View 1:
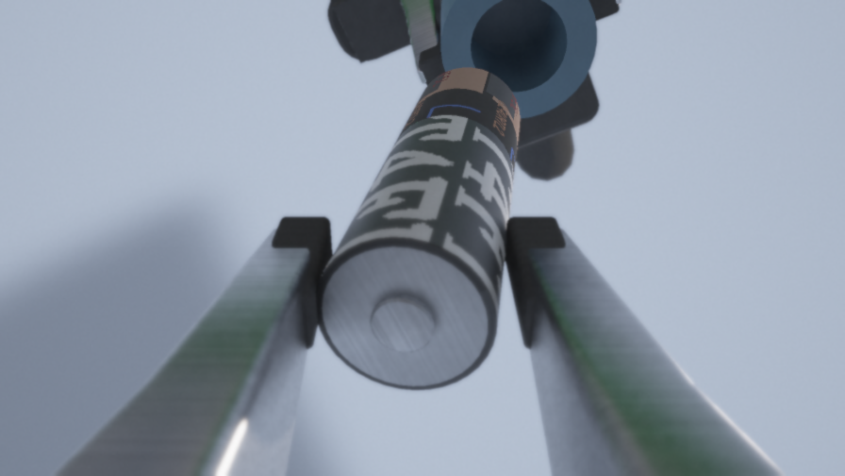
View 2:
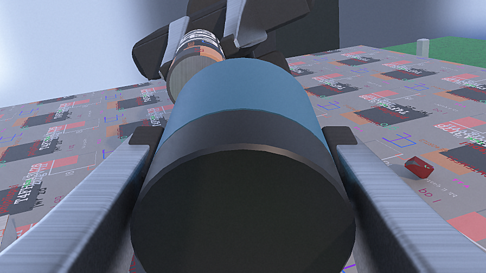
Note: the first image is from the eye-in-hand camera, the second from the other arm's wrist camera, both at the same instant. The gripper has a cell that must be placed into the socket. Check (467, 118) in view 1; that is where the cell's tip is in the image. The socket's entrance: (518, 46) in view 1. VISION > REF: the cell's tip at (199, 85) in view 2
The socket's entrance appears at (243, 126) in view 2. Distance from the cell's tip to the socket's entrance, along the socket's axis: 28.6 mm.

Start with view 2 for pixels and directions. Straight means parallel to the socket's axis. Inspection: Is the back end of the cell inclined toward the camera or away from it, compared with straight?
The back end is inclined 8° away from the camera.

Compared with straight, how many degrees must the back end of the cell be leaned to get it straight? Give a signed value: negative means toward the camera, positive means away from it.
-8°

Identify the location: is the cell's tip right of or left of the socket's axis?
left
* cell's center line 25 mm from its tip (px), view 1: (452, 166)
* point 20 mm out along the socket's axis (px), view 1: (527, 75)
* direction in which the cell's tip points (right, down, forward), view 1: [0.16, -0.48, 0.86]
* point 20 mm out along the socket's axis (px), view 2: (243, 97)
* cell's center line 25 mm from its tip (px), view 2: (199, 69)
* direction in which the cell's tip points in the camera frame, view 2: [0.10, 0.36, -0.93]
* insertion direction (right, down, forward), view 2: [0.00, 0.47, -0.88]
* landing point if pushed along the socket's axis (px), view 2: (188, 124)
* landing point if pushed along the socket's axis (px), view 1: (463, 71)
